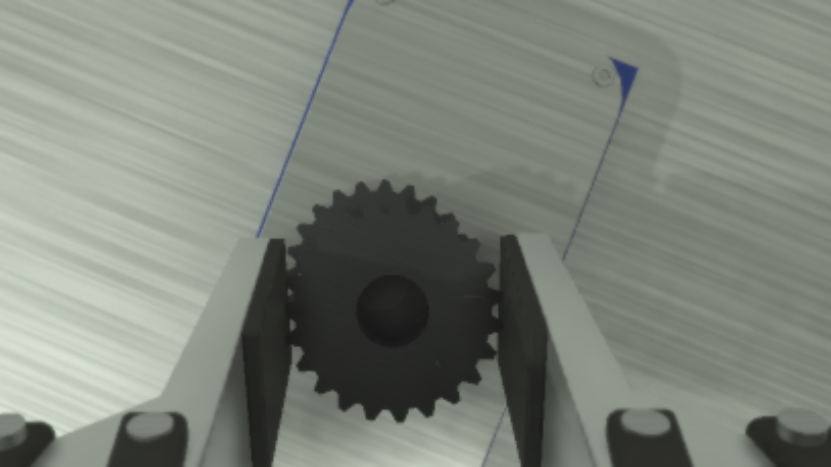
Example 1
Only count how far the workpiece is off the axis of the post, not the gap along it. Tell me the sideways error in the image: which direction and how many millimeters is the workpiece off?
Right, 2 mm
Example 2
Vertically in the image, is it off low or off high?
Low
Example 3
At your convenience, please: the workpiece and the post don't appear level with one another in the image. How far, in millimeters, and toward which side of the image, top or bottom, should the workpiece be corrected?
Toward the top, 5 mm
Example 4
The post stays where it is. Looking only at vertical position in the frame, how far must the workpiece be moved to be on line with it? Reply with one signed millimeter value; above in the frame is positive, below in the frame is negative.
+5 mm
